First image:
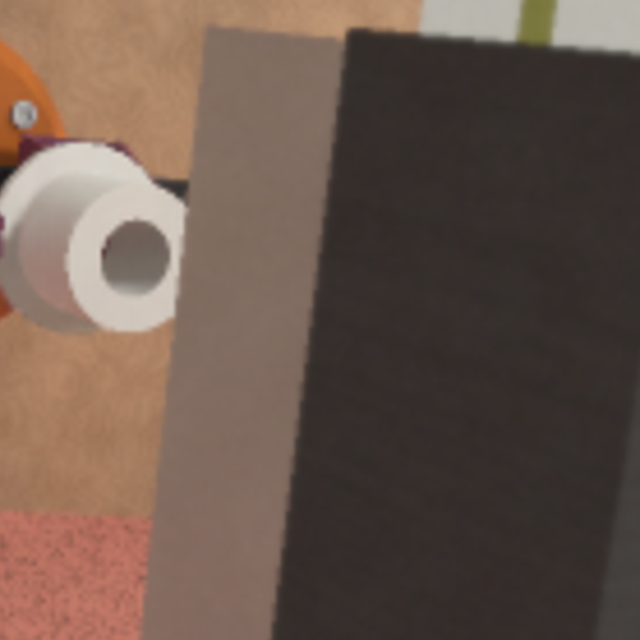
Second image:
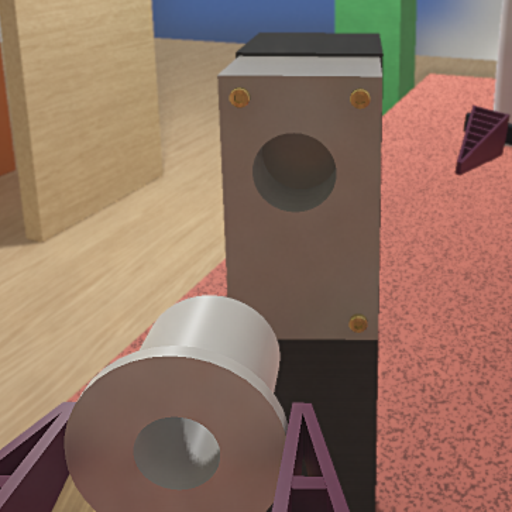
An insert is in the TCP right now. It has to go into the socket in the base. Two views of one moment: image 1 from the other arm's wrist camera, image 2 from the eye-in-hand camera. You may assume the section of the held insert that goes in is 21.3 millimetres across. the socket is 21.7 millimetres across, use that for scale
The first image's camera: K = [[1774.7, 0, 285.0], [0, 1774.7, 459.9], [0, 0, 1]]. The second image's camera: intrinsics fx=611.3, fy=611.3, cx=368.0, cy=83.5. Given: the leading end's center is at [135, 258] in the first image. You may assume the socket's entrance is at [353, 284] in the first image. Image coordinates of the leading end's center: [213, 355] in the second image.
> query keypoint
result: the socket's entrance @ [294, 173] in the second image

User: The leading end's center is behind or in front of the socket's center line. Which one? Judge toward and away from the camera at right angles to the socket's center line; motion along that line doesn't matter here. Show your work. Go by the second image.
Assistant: The second image: leading end at [213, 355], socket at [294, 173]
The first image: leading end at [135, 258], socket at [353, 284]
Let g be the gap along the axis, d the offset away from the second image's camera, and s the offset to the right in the second image
s ≈ -3.7 mm
In the second image it looks 31.1 mm out along the axis: 0.37 g + 0.93 d + 0.03 s = 31.1
In the first image it looks 30.8 mm out along the axis: 0.58 g - 0.41 d + 0.7 s = 30.8
Solving: g = 63.4 mm, d = 8.3 mm
Answer: behind

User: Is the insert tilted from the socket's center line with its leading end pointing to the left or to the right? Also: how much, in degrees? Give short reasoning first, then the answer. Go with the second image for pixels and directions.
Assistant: Leading end at [213, 355]
10 mm back along its center line: [196, 400]
If it were straight, that would be at [196, 400]
The difference has a component of 0.0 px to the left
At about 6.99 px/mm, that's 0.0 / 6.99 = 0.0 mm
Its back end leans asin(0.0 / 10) = 0° that way
Answer: 0°
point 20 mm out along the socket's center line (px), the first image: [260, 256]
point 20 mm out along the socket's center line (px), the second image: [284, 205]
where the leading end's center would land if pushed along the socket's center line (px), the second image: [271, 197]
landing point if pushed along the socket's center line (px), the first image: [390, 344]

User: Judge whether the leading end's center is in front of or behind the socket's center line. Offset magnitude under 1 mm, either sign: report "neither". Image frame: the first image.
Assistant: behind

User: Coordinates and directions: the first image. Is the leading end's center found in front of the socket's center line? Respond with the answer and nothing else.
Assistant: no
